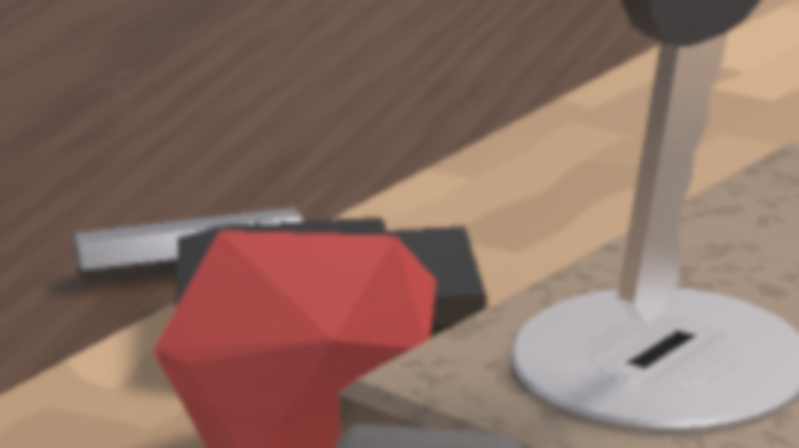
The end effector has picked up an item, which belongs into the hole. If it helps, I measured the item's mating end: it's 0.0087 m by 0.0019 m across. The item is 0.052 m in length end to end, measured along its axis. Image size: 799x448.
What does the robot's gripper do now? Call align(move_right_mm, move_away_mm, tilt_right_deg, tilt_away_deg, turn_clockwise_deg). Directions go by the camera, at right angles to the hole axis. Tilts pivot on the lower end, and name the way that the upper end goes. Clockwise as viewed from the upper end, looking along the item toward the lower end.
align(1.7, 4.1, -7, 0, 3)
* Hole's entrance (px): (661, 349)
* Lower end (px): (645, 316)
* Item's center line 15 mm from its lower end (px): (672, 163)
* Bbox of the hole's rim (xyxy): [624, 329, 697, 370]
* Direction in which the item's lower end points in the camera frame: [-0.14, 0.82, 0.55]
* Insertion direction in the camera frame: [-0.02, 0.83, 0.55]
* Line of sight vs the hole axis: 63 deg
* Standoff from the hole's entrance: 5.5 mm
